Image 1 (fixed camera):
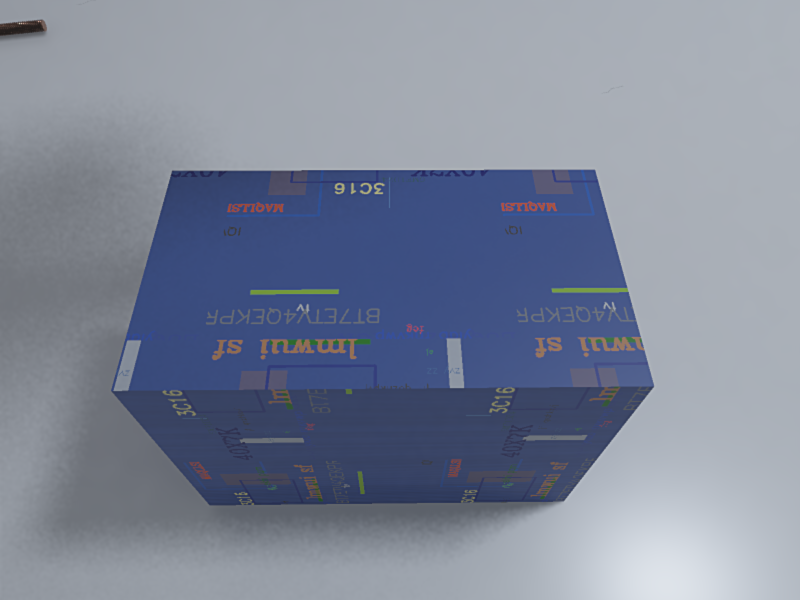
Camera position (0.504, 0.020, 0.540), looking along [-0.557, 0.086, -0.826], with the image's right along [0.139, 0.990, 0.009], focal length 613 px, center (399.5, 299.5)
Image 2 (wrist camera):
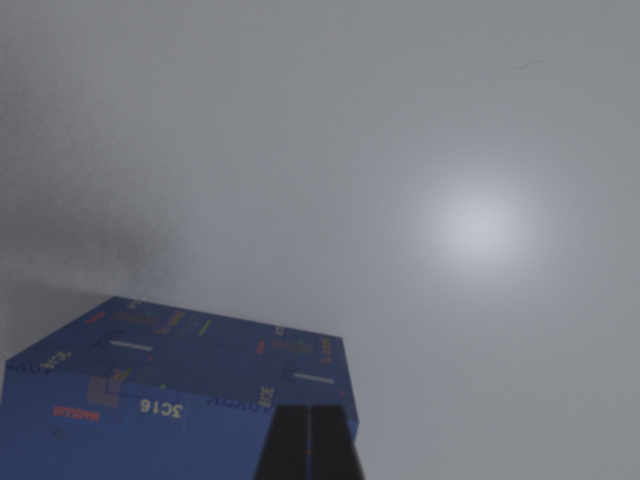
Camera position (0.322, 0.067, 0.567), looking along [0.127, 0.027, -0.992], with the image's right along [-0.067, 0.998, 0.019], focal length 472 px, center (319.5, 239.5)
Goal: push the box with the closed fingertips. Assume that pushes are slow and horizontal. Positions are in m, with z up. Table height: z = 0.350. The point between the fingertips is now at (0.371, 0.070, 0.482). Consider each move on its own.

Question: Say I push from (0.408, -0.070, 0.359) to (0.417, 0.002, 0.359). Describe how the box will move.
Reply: It slides along with almost no turn.

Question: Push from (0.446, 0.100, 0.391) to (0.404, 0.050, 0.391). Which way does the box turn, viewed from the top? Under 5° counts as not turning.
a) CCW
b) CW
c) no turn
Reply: a

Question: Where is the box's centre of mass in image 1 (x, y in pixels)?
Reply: (386, 351)

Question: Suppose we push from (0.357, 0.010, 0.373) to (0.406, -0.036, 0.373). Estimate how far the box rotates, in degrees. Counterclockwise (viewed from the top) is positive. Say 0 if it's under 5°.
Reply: 24

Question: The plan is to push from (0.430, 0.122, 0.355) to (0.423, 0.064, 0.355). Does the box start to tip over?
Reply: No

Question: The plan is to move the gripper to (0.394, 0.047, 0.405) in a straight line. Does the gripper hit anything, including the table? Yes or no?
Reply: Yes

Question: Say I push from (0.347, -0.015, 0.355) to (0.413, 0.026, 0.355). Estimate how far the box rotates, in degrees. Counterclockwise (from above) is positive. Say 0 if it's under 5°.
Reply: 11

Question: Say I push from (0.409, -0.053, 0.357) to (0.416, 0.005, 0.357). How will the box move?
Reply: It slides along with almost no turn.

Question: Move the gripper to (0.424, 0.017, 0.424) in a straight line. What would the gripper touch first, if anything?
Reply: The box

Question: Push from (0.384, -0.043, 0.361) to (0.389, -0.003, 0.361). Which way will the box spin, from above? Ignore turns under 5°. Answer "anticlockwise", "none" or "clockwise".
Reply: clockwise

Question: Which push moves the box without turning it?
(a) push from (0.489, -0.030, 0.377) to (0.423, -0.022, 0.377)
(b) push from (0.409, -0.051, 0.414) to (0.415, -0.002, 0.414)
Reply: (b)

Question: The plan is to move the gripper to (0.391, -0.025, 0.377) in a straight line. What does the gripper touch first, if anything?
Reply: The box

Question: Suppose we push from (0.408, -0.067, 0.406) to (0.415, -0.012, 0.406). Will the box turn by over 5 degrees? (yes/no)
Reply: no
